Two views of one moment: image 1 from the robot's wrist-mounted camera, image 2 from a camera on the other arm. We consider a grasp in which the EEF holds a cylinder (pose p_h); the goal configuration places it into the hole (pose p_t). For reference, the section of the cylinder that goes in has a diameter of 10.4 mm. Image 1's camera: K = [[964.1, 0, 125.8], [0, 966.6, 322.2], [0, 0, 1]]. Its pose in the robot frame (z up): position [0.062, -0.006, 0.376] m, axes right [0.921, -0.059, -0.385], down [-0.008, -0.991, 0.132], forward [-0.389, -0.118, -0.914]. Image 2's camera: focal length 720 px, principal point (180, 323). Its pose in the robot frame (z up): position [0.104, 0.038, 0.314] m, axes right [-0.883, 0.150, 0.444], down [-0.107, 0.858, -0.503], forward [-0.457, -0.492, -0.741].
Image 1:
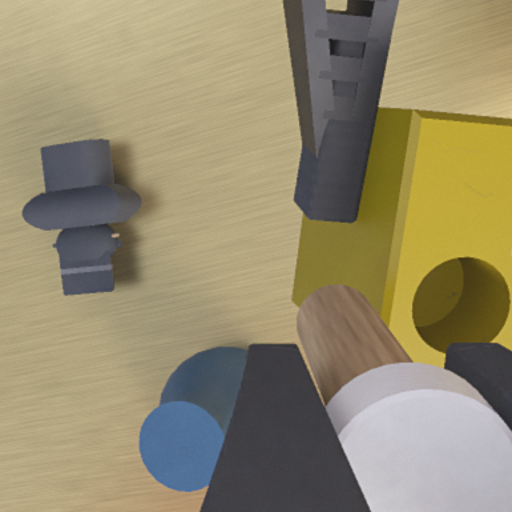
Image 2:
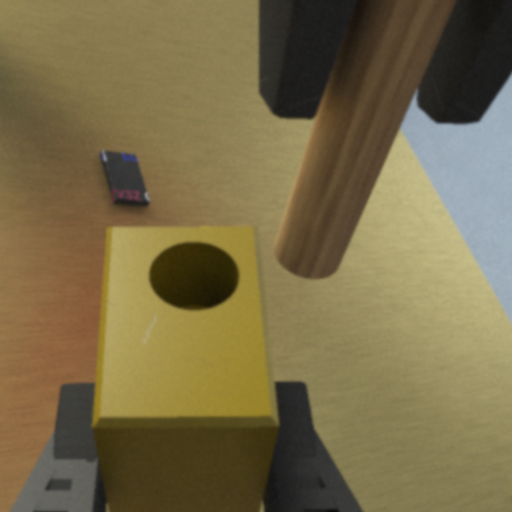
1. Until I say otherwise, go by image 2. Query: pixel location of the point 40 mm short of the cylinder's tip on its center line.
(403, 1)

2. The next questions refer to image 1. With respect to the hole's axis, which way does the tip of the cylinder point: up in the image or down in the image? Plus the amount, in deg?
up, 1°

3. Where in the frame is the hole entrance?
(461, 306)

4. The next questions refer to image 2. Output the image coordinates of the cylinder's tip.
(307, 254)

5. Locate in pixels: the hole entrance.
(194, 274)

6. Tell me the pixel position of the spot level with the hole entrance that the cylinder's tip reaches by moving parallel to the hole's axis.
(306, 257)

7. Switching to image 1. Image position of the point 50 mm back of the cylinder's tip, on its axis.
(415, 469)

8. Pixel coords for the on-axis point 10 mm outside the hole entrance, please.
(492, 323)

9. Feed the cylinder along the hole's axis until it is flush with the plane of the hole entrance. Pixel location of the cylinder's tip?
(333, 320)

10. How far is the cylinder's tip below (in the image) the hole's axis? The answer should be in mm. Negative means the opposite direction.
1.8

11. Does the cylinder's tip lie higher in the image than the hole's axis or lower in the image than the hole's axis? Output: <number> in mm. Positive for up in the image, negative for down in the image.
-1.8

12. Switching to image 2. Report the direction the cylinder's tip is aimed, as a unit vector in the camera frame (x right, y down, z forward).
[-0.13, 0.62, 0.77]

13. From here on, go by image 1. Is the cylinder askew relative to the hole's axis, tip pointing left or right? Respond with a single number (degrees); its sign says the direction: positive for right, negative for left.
7

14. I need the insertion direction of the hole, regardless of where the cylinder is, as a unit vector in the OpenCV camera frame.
[-0.06, -0.24, 0.97]

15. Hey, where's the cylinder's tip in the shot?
(335, 322)

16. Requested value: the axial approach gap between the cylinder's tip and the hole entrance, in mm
0.8 mm
